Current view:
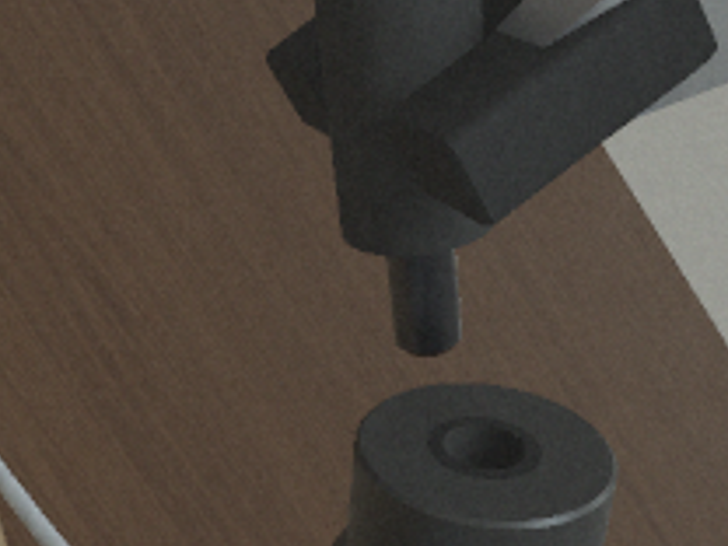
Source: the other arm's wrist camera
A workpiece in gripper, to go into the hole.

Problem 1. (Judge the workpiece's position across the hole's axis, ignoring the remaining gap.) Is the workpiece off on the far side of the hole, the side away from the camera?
Yes
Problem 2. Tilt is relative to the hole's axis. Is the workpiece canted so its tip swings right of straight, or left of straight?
Right
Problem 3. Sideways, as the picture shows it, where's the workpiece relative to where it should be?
Too far left
